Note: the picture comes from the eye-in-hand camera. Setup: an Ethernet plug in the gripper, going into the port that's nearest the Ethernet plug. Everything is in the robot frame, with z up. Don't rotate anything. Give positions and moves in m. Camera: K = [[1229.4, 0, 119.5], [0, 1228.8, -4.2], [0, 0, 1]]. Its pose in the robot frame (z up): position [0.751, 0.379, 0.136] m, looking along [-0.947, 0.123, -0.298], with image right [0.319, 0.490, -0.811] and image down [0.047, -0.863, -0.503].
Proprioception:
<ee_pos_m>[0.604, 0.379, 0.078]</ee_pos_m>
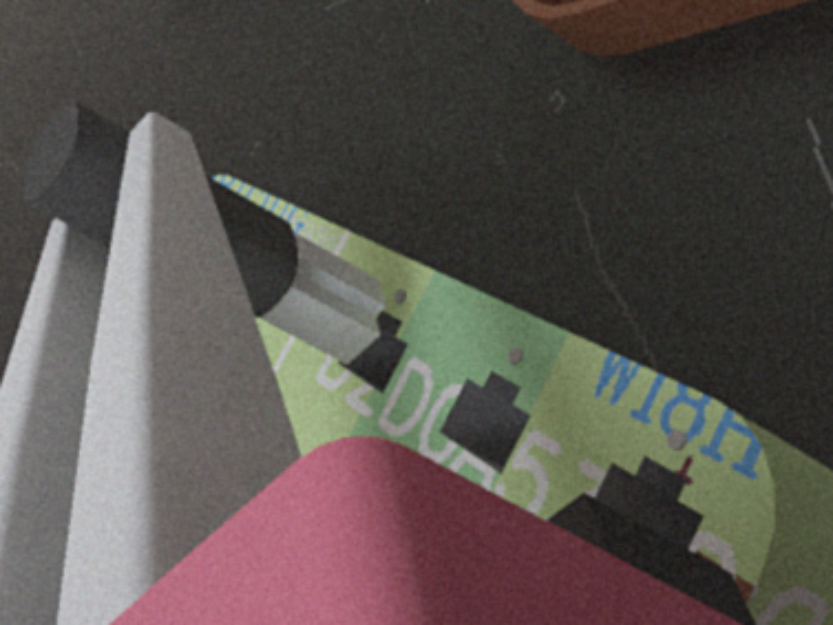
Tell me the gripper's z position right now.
0.078 m
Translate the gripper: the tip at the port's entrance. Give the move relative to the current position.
[-0.001, -0.003, -0.005]
